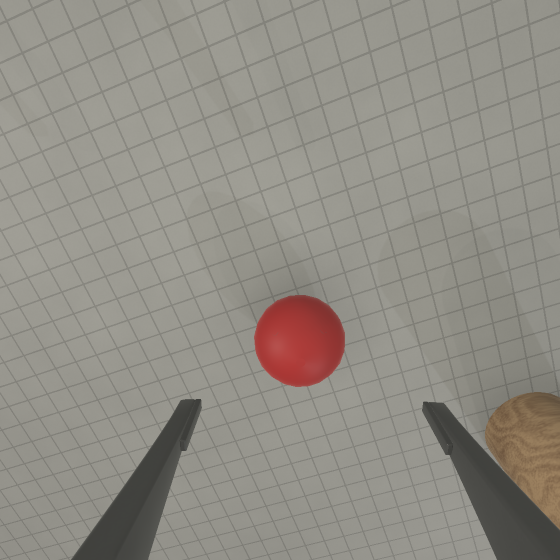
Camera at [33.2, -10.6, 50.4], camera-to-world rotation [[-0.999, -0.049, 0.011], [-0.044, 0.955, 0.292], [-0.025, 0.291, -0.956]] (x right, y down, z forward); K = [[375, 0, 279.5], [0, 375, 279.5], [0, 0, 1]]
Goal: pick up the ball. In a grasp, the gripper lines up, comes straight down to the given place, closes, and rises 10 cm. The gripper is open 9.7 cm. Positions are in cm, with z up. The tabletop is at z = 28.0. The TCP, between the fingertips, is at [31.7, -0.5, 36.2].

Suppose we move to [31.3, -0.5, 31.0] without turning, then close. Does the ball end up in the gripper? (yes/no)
yes

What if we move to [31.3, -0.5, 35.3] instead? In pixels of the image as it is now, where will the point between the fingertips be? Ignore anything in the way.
[319, 393]

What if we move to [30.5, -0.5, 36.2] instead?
[337, 406]

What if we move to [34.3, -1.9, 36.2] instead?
[252, 373]
